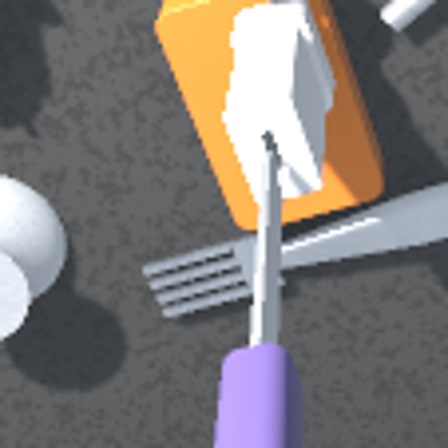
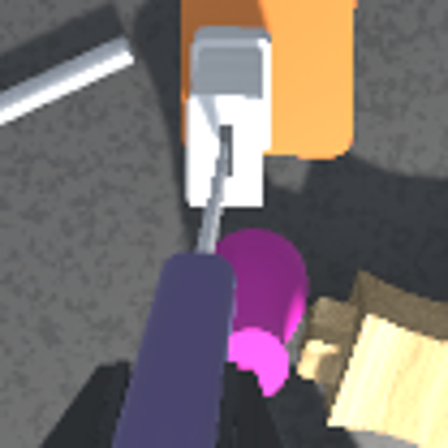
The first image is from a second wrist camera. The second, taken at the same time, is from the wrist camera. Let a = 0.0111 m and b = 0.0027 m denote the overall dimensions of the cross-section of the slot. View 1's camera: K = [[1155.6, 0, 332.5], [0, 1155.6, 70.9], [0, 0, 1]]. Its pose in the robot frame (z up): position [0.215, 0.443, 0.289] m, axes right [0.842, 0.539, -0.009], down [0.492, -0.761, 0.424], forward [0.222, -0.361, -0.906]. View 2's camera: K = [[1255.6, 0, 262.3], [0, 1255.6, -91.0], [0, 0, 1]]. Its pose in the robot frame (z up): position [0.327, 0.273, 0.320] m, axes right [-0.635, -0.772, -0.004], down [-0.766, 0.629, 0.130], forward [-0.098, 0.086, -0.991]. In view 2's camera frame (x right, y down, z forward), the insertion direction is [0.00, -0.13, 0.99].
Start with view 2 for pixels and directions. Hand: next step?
Twist the held putty knife 4 degrees anticlockwise, as seen from its back end. Then push it straight in.
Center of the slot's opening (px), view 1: (273, 153)
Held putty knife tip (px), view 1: (273, 160)
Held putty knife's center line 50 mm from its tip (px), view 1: (266, 305)
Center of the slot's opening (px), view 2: (225, 151)
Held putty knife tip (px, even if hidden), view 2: (224, 155)
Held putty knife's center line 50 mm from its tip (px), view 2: (206, 248)
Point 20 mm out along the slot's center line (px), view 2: (221, 185)
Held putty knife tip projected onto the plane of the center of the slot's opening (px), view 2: (225, 151)
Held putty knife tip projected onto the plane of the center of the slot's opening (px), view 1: (274, 154)
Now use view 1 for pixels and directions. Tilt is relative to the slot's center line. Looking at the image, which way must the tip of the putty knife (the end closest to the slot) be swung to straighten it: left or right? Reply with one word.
right
